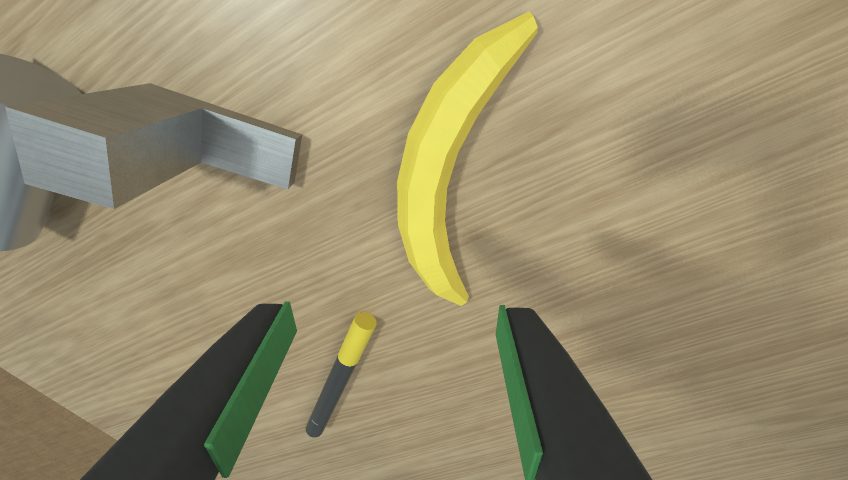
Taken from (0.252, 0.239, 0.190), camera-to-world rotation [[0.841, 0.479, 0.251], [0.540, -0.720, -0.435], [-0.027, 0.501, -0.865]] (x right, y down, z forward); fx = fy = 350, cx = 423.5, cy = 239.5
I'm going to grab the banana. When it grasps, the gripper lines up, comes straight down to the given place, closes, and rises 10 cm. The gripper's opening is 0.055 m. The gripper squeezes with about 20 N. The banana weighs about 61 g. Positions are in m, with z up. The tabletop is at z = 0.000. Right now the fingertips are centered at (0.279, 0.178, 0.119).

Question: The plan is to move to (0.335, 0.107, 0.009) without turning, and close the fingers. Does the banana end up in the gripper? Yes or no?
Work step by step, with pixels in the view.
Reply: Open fingertips: (388, 306) and (470, 307)
Their height above the table: 0.009 m
Way in: clear.
The fingers overlap it by 0.002 m from their tips.
They meet a corner or a slope.
That's too steep for friction to hold.
Answer: No

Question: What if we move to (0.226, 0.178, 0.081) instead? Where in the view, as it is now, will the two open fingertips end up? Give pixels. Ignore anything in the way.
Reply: (184, 168) and (350, 169)
